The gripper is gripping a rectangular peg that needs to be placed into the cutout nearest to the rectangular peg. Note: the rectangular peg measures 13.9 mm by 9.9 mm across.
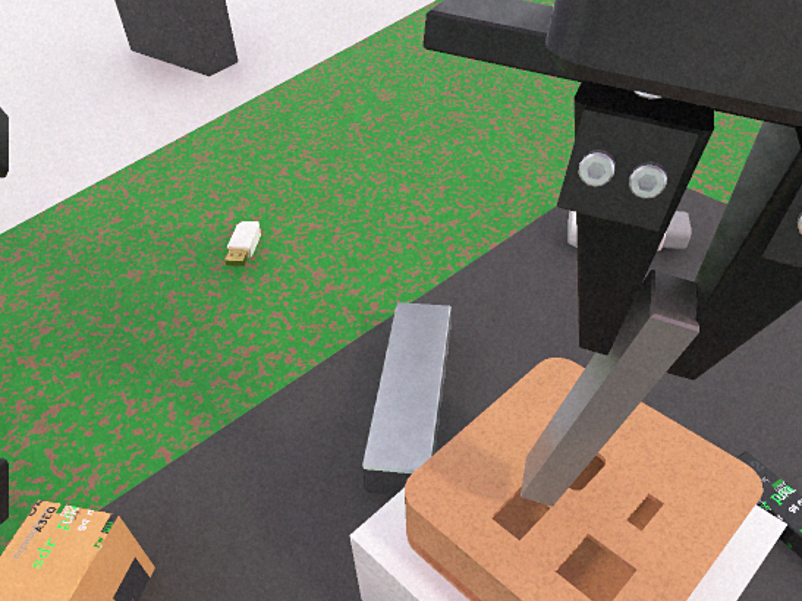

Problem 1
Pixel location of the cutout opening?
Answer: (520, 512)

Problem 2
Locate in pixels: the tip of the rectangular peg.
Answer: (538, 482)

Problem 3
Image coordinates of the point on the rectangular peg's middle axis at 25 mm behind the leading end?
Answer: (570, 439)

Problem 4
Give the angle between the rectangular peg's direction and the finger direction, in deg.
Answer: 11.3

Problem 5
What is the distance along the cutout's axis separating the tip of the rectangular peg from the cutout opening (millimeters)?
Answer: 12.6

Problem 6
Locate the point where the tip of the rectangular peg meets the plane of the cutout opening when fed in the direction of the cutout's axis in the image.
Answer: (533, 504)

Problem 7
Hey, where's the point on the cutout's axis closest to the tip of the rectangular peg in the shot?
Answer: (525, 490)

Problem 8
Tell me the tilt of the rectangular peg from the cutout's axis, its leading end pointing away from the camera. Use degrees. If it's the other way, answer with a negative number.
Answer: 2.2

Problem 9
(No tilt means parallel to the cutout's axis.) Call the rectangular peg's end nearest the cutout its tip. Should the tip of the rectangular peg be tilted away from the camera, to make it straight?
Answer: No

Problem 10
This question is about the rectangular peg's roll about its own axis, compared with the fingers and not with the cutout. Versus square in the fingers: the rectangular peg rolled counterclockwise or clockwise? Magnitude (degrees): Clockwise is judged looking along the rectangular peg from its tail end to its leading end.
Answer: 6.2° counterclockwise

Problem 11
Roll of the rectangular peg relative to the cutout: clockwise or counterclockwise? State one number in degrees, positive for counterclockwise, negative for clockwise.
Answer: 31.1

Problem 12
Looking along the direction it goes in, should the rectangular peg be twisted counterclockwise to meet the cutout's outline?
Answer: No.

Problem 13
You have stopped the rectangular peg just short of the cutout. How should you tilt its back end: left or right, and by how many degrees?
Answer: Left, 12.7°

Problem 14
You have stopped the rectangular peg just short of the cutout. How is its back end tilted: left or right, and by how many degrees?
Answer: Right, 12.7°

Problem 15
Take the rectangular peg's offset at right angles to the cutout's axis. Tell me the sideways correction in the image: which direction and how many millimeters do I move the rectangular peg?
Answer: Left, 3.3 mm

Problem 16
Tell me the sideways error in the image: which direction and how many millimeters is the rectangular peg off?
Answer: Right, 3.3 mm

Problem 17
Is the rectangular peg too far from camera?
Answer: Yes

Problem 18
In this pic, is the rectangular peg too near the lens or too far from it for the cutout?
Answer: Too far

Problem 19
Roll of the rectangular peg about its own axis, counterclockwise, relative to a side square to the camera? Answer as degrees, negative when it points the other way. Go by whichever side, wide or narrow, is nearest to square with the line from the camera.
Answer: 23.9
